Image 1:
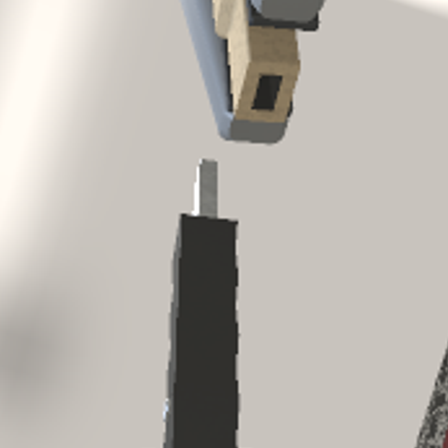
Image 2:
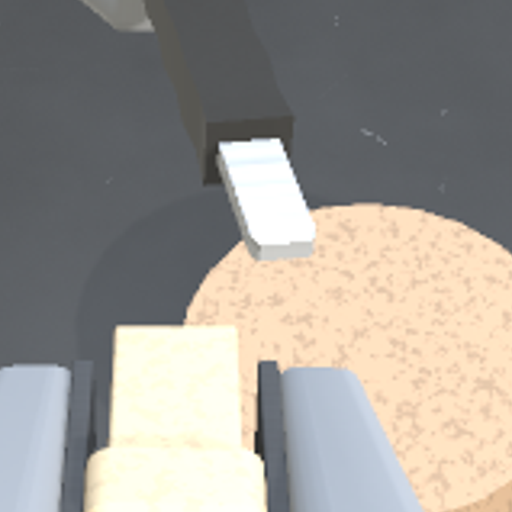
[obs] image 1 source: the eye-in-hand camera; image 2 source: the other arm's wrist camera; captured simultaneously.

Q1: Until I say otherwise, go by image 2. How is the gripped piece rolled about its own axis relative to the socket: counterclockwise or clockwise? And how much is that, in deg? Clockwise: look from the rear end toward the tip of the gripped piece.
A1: counterclockwise, 1 degree

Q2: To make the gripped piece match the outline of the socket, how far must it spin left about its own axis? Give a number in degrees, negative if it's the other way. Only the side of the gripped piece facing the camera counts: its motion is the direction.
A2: 1

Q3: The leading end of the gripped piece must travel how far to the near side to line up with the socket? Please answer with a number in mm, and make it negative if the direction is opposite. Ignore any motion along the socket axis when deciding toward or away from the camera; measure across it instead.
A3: -6.1

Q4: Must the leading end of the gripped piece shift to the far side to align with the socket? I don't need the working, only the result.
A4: yes

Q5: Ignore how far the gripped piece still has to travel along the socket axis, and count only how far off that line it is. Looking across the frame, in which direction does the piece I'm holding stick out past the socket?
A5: To the right.

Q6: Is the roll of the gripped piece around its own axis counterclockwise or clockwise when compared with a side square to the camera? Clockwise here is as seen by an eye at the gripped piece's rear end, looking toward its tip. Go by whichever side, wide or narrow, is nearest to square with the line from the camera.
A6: counterclockwise

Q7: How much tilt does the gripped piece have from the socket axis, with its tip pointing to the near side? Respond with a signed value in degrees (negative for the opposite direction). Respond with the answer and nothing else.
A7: -6

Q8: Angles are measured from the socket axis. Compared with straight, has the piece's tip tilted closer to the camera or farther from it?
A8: Farther from the camera.

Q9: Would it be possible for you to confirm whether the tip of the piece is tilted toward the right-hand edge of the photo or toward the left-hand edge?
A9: It is tilted toward the right-hand edge.

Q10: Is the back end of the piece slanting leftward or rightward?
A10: It slants leftward.
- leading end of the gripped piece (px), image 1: (205, 174)
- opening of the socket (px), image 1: (267, 92)
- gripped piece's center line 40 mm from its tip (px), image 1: (201, 395)
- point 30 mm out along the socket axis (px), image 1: (288, 280)
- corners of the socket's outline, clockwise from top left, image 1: (260, 73), (283, 75), (273, 111), (251, 109)
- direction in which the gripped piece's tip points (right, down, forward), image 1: [0.01, -0.70, 0.71]
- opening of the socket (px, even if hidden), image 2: (175, 359)
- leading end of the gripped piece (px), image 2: (285, 250)
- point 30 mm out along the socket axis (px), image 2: (177, 169)
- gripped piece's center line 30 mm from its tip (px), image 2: (212, 55)
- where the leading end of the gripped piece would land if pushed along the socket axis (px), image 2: (289, 293)
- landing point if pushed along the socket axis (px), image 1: (203, 139)

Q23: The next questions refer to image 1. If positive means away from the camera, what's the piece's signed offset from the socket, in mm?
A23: +7.1 mm

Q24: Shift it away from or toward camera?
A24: Toward

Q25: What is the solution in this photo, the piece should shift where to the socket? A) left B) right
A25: B

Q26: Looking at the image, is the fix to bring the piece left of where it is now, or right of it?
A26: The fix is to bring it right.
